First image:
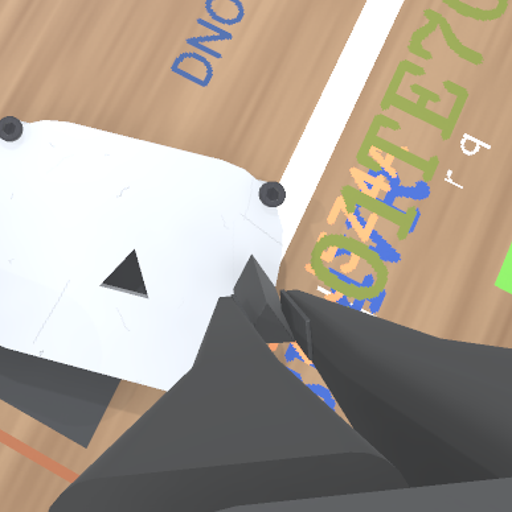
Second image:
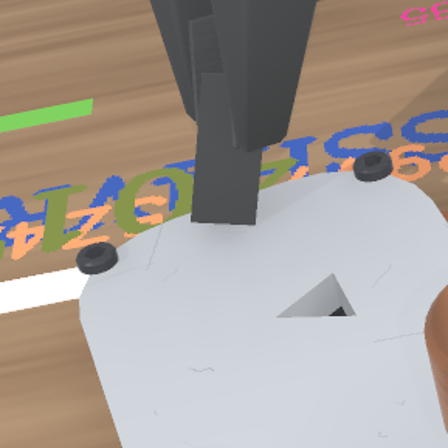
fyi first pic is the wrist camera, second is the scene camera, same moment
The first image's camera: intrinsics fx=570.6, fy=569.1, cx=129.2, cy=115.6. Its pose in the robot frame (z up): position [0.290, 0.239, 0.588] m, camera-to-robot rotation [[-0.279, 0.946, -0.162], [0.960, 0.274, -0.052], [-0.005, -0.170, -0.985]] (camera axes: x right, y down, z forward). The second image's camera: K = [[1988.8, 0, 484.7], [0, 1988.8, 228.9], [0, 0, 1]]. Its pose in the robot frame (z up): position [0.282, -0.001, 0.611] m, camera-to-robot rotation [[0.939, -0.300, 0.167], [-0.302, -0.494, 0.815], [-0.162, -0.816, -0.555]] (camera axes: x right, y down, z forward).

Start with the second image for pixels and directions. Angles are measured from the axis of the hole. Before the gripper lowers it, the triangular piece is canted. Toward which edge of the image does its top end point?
Right
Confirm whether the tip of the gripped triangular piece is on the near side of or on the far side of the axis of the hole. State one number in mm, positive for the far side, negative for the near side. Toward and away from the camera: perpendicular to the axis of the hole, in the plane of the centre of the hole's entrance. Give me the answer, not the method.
+29
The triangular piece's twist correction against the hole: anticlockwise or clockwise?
The twist correction is clockwise.
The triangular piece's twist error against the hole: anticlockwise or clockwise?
The twist error is anticlockwise.
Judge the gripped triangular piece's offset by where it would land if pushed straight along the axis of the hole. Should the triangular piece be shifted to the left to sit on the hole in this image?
No
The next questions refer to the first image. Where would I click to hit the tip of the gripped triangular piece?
(253, 276)
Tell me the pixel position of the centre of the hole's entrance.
(127, 277)
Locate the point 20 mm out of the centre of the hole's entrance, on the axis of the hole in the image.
(126, 287)
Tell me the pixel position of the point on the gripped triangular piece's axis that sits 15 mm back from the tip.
(261, 304)
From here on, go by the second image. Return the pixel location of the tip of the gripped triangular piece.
(222, 215)
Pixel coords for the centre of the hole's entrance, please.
(321, 301)
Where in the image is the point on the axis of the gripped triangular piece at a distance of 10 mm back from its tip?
(227, 160)
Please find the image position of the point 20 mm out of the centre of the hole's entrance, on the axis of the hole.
(292, 190)
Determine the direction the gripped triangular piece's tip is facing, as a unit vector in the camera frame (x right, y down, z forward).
[-0.14, 0.87, 0.48]
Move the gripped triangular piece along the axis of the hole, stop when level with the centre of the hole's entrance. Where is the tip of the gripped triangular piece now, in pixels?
(224, 222)
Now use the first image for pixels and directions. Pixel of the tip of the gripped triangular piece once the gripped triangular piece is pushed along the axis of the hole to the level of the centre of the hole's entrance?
(251, 275)
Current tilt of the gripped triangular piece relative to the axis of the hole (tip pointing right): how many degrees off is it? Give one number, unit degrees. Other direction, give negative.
+5
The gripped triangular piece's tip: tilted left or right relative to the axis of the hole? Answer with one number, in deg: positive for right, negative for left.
+5
